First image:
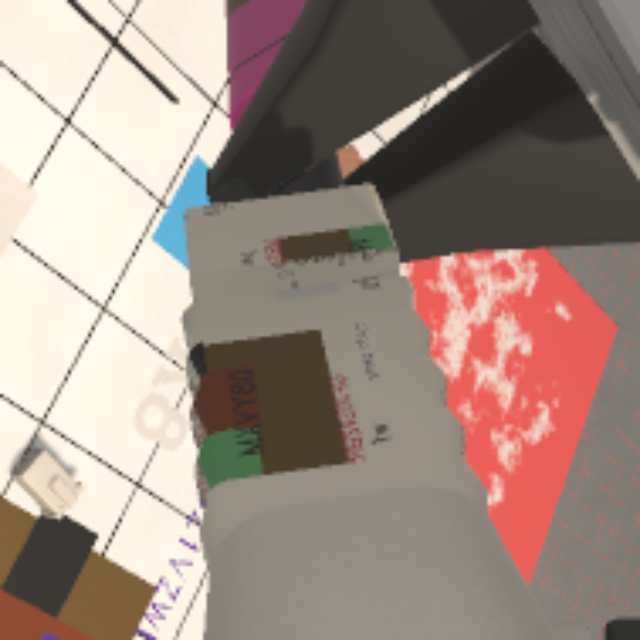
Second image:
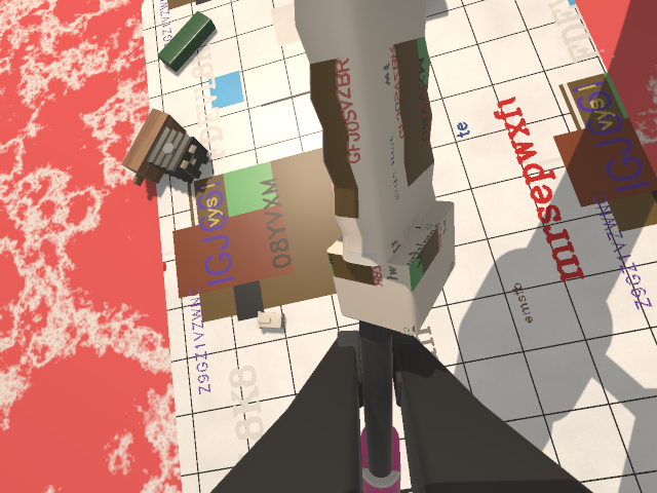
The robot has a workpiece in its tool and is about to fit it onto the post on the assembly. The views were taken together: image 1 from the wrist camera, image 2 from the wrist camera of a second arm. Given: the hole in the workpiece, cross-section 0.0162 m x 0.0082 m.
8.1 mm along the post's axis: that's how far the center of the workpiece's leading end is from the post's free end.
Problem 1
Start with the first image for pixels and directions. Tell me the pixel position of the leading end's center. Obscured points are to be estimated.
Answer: [284, 248]
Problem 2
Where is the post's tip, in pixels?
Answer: [302, 249]
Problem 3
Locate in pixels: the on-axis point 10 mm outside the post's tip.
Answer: [307, 286]
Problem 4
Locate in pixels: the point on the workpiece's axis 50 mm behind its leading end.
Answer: [347, 540]
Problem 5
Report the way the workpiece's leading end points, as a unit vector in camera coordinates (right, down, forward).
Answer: [-0.11, -0.63, 0.77]
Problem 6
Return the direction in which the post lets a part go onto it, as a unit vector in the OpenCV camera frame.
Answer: [-0.04, -0.57, 0.82]
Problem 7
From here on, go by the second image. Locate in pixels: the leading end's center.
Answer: [400, 288]
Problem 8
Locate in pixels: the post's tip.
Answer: [375, 318]
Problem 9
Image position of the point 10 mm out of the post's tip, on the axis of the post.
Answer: [374, 281]
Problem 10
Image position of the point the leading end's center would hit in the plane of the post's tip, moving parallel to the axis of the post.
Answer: [400, 318]
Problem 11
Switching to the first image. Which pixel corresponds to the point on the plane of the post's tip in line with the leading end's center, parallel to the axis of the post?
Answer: [281, 219]
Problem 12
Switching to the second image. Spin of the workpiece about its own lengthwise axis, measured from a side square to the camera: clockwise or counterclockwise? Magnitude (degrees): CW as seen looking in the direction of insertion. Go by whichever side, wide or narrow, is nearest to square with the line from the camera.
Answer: clockwise, 27 degrees
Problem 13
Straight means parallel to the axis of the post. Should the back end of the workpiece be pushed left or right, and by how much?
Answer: Right, 6°
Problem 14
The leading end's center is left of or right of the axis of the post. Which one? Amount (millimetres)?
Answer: right, 5 mm
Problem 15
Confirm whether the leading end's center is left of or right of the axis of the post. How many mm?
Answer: right, 5 mm
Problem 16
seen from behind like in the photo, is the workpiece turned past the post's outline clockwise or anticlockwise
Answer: clockwise
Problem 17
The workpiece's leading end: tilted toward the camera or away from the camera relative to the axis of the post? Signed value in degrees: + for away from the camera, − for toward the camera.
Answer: 1
